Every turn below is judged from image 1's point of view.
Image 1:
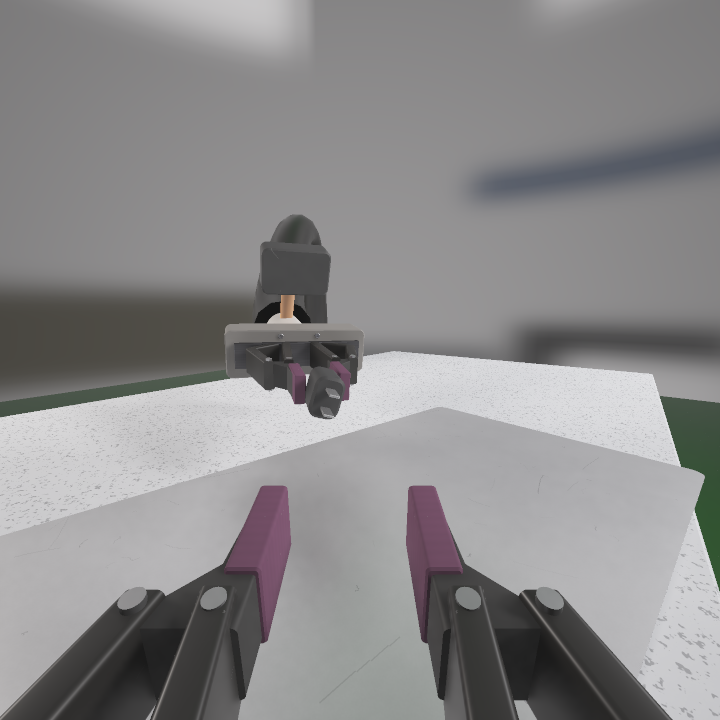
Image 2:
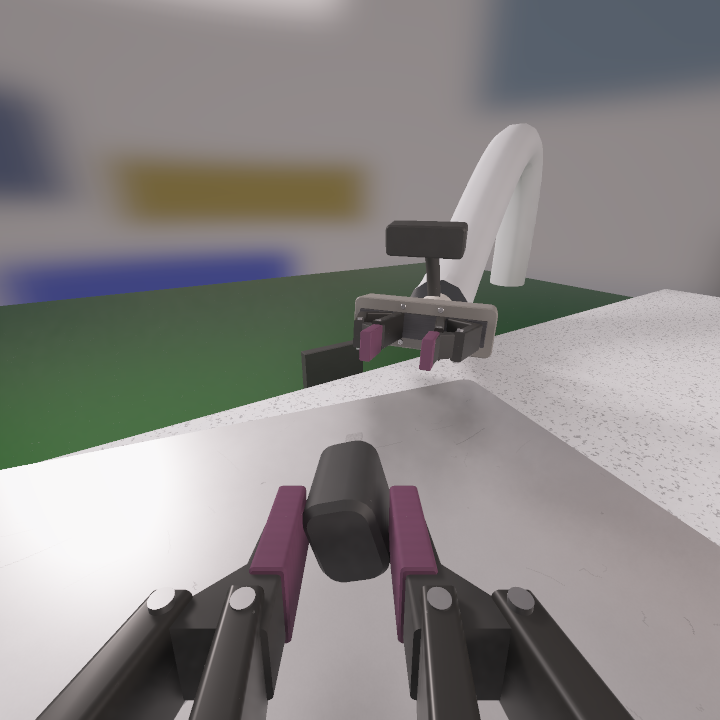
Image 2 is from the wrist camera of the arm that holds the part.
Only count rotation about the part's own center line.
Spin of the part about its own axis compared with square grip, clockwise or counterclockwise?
clockwise
